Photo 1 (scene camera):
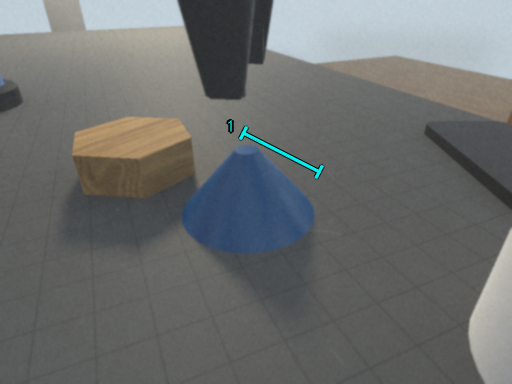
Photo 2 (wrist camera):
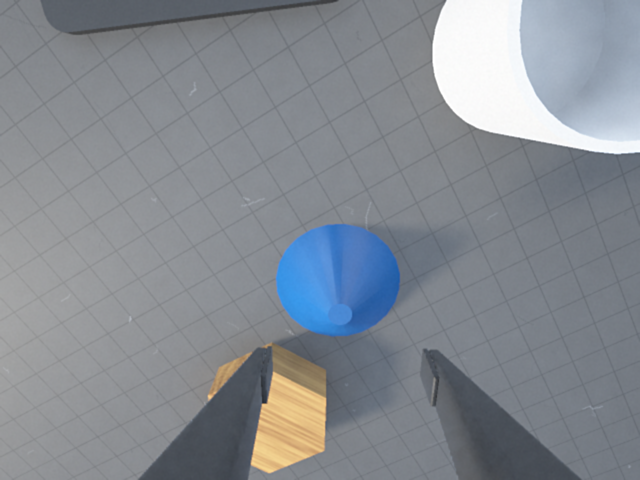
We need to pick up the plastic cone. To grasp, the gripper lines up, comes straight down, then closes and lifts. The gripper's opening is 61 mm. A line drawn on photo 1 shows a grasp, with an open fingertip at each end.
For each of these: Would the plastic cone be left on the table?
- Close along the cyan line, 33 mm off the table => Yes.
